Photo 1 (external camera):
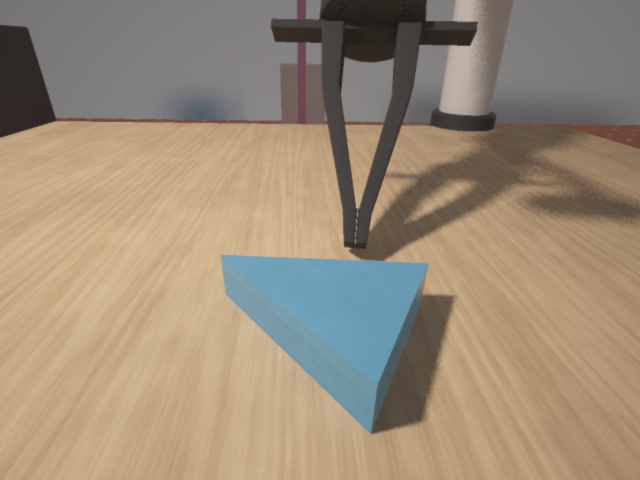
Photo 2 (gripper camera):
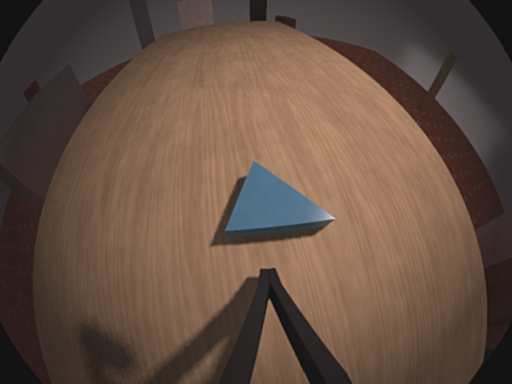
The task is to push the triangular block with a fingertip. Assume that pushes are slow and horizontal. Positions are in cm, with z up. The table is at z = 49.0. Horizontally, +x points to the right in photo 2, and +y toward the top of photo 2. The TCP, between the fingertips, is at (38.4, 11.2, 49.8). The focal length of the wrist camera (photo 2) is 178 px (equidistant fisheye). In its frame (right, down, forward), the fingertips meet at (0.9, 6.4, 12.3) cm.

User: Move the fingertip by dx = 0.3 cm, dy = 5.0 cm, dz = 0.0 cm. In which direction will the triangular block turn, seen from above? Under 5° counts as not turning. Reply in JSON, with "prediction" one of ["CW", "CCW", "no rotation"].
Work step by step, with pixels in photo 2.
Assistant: The push goes from (267, 276) to (270, 216).
In photo 2, it goes mostly up.
The center of mass is at (271, 206).
The push's line passes through the center of mass.
Pushing up, through the center of mass, slides it with almost no turn.
Answer: {"prediction": "no rotation"}

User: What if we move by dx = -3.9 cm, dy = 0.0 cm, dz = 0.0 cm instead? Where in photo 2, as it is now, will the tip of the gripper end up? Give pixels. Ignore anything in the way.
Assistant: (215, 275)

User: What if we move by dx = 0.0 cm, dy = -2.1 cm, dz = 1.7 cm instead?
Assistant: (269, 306)
